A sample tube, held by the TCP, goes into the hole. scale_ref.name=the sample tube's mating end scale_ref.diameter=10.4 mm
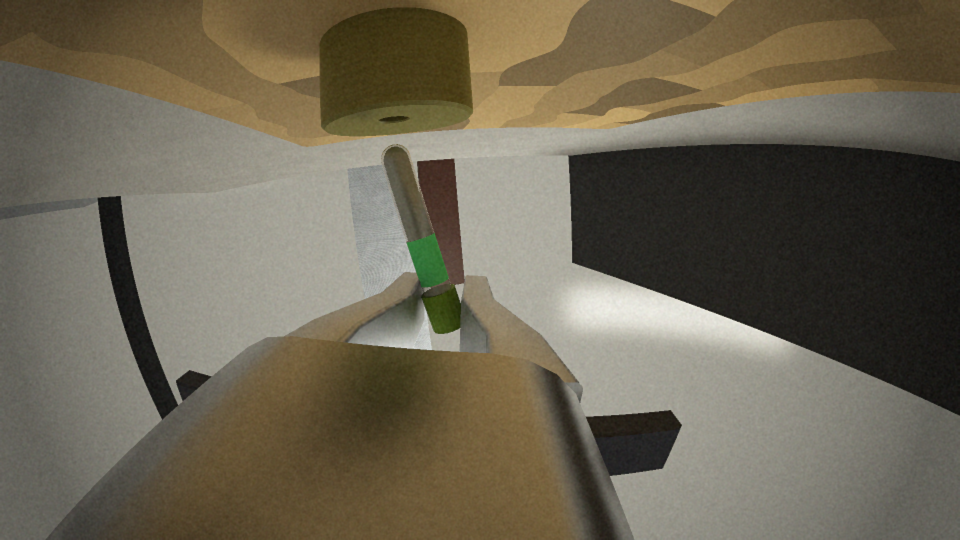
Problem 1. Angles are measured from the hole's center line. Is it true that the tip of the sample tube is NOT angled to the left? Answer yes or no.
no
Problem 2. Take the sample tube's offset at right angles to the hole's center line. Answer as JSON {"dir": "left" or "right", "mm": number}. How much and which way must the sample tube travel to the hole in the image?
{"dir": "right", "mm": 1.2}
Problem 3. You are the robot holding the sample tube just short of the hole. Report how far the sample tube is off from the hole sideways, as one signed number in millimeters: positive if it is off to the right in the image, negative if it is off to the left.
-1.2 mm
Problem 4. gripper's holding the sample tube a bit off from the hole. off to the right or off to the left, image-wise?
to the left
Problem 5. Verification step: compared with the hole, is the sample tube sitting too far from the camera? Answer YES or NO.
NO
